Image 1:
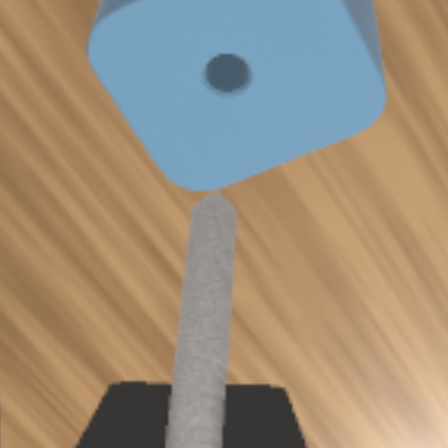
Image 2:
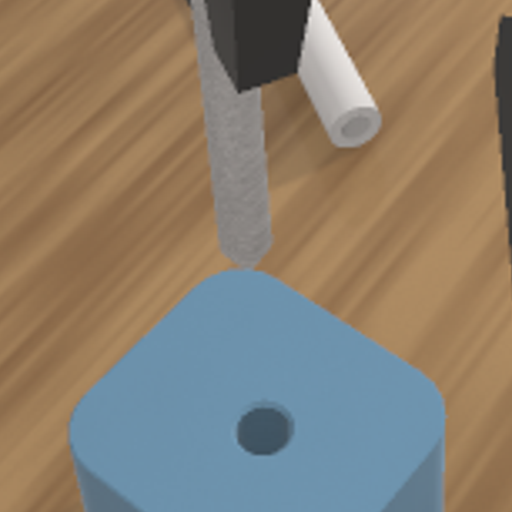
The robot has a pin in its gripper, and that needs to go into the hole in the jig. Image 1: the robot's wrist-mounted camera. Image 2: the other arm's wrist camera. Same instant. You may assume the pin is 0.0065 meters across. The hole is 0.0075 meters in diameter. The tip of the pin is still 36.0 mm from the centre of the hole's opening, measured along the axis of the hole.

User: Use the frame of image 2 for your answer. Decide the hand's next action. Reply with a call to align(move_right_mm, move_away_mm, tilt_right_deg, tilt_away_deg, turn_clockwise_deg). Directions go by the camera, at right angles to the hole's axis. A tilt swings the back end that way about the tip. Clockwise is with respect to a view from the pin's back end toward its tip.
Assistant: align(-0.1, -0.1, 0, 0, 0)
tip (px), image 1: (215, 199)
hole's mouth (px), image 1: (226, 74)
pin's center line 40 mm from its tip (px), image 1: (198, 401)
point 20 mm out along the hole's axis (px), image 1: (220, 138)
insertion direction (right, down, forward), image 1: [0.01, -0.66, 0.75]
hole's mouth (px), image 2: (262, 428)
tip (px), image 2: (247, 261)
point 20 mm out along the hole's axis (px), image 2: (254, 340)
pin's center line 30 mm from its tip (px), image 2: (230, 89)
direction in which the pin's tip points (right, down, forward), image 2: [0.04, 0.77, 0.64]
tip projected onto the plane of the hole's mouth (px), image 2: (263, 428)
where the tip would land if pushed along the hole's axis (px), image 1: (226, 75)

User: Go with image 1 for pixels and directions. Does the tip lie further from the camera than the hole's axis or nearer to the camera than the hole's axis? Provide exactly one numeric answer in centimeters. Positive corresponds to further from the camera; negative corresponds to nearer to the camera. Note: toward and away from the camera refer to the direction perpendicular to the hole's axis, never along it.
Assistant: 0.01
